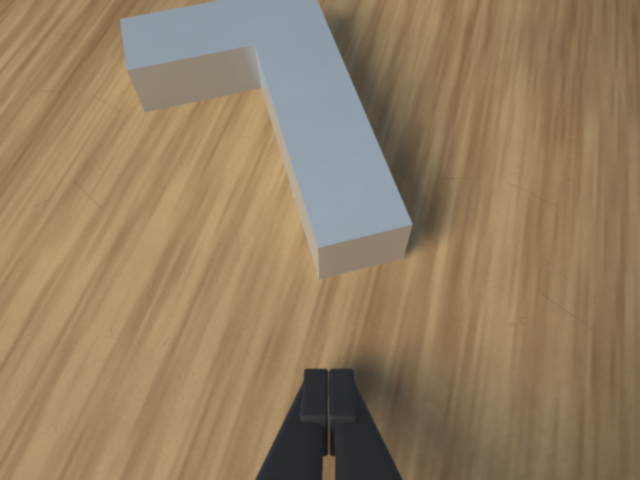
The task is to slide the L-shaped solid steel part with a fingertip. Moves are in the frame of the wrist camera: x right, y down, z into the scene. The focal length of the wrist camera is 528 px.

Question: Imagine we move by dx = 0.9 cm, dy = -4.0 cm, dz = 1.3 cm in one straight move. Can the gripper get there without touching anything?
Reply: No

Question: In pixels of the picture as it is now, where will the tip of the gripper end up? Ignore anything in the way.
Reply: (361, 227)

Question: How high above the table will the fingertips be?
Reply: 1.5 cm

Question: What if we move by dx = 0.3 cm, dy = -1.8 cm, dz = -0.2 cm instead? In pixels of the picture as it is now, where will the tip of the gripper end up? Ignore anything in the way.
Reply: (340, 316)
